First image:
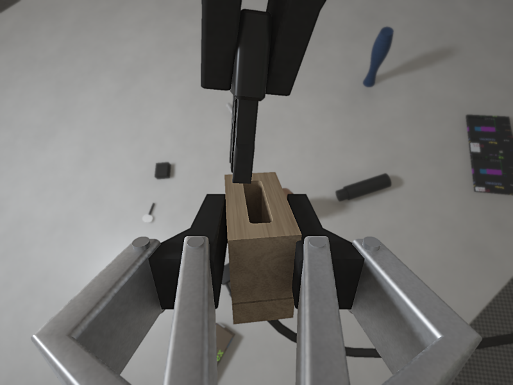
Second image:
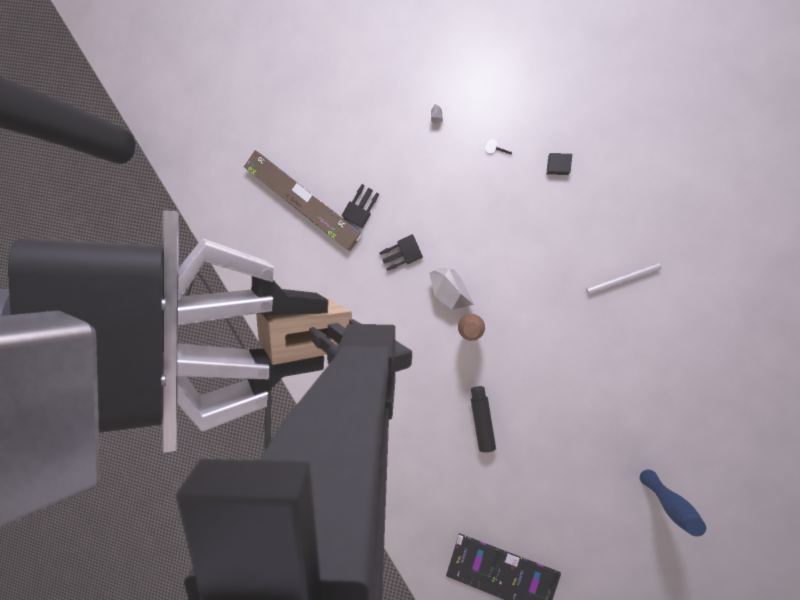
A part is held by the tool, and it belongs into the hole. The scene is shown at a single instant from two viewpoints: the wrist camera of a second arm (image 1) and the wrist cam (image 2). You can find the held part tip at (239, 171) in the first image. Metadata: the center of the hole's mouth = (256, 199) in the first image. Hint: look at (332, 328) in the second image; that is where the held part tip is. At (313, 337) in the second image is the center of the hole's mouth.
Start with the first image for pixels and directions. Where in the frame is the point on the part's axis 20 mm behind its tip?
(243, 114)

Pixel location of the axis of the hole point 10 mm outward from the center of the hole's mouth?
(256, 173)

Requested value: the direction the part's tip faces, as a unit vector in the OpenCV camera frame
[-0.09, 0.92, 0.38]

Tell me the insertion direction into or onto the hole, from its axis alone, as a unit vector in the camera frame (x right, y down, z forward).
[0.00, 0.87, 0.50]

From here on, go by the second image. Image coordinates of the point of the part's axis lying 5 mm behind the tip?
(336, 332)

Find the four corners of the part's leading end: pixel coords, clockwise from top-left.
(309, 327), (353, 318), (353, 329), (309, 339)

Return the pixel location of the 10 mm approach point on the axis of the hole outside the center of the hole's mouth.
(319, 342)

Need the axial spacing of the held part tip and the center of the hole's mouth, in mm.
7.7

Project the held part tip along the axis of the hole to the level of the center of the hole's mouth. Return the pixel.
(327, 324)

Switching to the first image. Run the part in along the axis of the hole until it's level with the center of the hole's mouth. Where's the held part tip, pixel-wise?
(239, 189)

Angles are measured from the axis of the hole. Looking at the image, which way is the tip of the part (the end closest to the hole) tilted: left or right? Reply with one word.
left

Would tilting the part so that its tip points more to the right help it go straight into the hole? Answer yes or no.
yes

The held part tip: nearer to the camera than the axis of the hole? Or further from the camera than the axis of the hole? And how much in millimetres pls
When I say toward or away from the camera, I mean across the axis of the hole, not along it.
7.0 mm further

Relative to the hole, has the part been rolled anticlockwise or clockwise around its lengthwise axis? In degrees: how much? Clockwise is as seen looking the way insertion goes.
0°

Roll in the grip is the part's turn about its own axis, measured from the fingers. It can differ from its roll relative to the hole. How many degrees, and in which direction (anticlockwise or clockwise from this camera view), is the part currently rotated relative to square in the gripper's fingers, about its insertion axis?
3°, clockwise

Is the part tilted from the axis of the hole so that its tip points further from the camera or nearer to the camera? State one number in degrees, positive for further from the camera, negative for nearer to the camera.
-7

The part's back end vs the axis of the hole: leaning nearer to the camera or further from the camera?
further

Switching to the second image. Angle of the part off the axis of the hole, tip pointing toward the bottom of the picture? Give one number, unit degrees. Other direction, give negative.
-6

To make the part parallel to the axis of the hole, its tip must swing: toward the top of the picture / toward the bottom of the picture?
down
